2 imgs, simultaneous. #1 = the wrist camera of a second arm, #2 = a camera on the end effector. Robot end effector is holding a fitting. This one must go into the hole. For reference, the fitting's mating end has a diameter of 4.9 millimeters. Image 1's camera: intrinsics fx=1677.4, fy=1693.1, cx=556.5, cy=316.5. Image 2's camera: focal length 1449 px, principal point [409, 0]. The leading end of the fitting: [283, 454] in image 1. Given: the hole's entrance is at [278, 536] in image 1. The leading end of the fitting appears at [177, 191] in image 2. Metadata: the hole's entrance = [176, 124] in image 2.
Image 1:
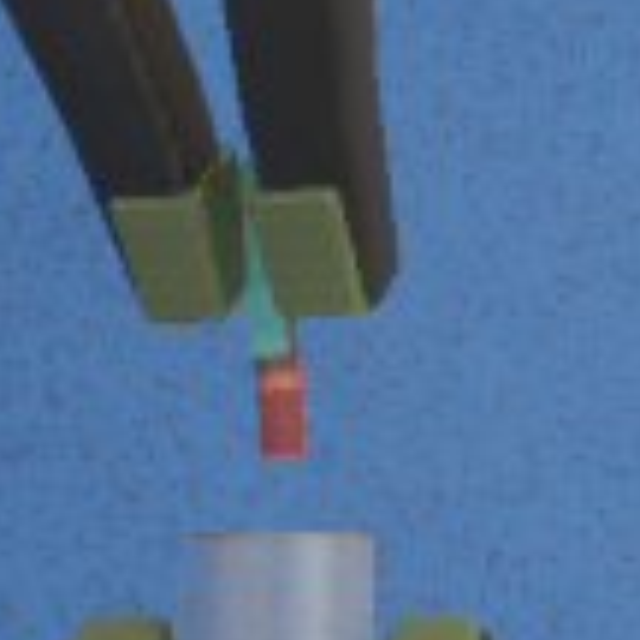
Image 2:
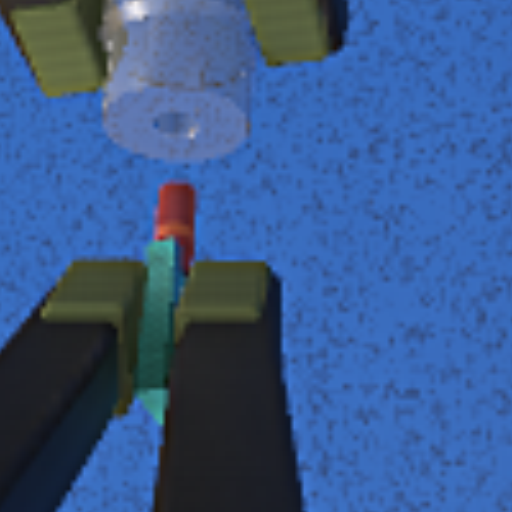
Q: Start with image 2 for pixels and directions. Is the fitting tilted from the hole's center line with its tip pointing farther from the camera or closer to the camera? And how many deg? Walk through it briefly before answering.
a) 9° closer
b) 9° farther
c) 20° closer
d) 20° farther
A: If it were straight, the fitting would be seen about 62° from end-on
It's seen about 53° from end-on
Its rear end leans 62 - 53 = 9° closer to the camera, so its tip points farther from the camera
=> b
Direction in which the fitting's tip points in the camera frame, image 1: [0.08, 1.00, -0.03]
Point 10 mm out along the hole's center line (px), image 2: [169, 193]
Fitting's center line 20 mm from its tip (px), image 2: [168, 326]
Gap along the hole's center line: 8.6 mm
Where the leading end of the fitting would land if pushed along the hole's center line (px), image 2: [183, 133]
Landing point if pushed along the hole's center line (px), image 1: [281, 537]

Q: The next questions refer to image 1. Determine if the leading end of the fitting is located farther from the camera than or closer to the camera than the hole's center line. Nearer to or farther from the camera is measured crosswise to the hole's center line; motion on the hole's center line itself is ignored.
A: Farther
